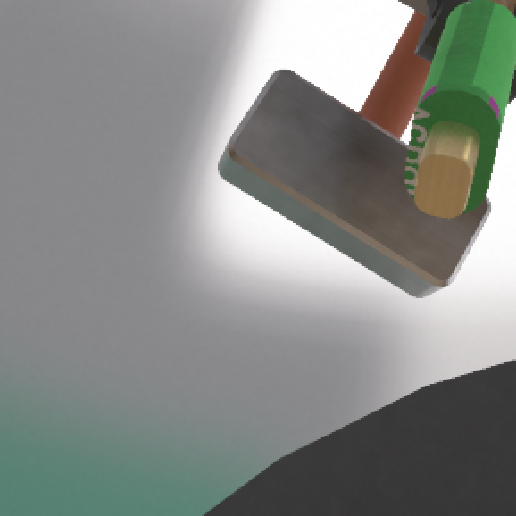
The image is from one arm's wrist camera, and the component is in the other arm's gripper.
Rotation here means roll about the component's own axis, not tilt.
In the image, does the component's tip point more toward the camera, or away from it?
toward
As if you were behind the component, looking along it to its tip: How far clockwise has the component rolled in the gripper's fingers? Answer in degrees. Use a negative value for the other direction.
18.6
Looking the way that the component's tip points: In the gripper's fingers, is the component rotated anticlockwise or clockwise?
clockwise
